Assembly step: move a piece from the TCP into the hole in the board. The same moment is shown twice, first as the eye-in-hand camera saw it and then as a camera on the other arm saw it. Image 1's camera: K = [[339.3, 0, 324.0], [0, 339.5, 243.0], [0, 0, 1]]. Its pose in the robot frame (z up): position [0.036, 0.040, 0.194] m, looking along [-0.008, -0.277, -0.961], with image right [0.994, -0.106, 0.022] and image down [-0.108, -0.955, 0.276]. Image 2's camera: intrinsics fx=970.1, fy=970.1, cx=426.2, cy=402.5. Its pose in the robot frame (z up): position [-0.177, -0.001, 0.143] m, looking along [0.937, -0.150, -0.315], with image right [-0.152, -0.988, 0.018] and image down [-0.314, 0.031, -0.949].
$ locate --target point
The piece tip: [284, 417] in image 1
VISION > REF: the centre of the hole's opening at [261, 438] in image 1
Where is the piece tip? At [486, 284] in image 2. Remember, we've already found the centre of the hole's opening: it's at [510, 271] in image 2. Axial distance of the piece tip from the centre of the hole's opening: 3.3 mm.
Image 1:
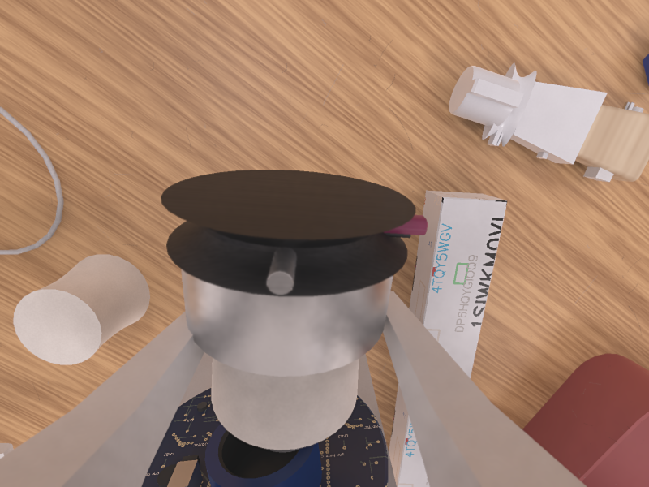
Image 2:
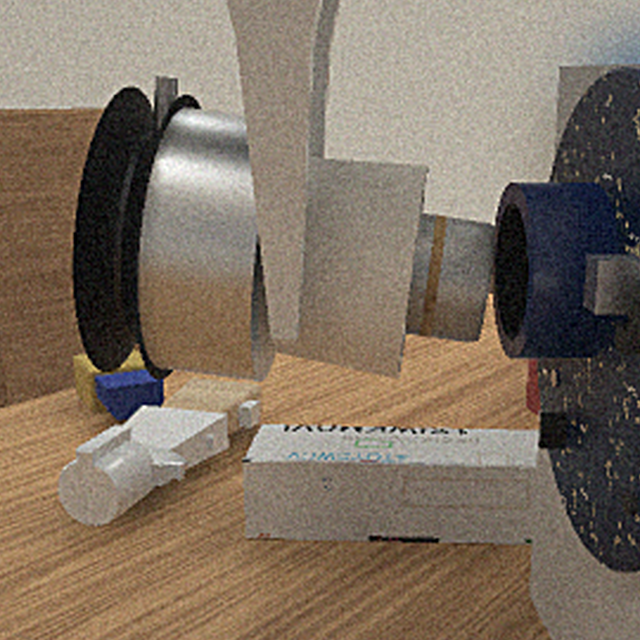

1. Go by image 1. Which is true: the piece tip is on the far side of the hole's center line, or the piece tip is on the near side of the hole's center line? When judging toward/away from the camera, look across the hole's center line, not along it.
far side
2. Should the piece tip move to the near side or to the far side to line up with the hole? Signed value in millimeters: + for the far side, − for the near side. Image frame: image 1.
-1.9
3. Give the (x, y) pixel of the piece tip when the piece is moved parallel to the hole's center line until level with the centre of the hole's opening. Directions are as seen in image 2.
[501, 283]
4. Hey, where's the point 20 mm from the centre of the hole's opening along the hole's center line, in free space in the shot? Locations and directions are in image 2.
[411, 272]
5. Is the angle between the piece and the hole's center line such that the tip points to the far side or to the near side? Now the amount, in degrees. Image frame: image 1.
far side, 9°
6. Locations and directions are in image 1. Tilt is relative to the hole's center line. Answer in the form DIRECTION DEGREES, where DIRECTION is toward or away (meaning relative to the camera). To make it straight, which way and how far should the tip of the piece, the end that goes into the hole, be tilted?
toward 9
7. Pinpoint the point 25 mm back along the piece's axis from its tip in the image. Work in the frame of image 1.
[287, 357]
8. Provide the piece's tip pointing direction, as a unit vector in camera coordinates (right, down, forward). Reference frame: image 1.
[-0.07, 0.92, 0.39]
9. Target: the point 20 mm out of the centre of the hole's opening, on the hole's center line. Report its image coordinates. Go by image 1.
[251, 385]
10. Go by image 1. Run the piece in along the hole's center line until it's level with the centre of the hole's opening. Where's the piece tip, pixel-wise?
[286, 425]
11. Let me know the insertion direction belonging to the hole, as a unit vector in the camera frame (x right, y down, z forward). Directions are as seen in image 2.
[0.99, -0.03, 0.15]
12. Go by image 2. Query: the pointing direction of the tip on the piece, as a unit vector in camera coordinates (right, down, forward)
[0.99, 0.14, 0.02]
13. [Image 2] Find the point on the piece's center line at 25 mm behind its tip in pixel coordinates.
[366, 267]
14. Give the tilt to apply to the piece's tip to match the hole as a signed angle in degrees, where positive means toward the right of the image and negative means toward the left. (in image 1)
+8°
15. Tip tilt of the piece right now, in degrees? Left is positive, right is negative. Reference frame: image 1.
+8°
